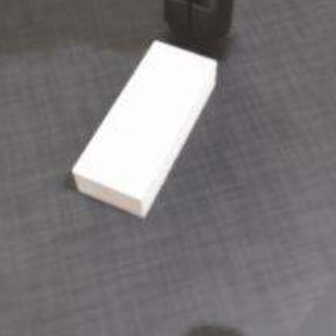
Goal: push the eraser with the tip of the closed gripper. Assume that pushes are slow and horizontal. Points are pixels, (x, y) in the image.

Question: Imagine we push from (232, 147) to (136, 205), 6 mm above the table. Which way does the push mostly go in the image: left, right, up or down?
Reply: left

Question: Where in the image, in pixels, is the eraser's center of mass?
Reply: (150, 124)

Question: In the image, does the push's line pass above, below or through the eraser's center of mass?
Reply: Below it

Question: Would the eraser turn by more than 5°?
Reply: Yes.
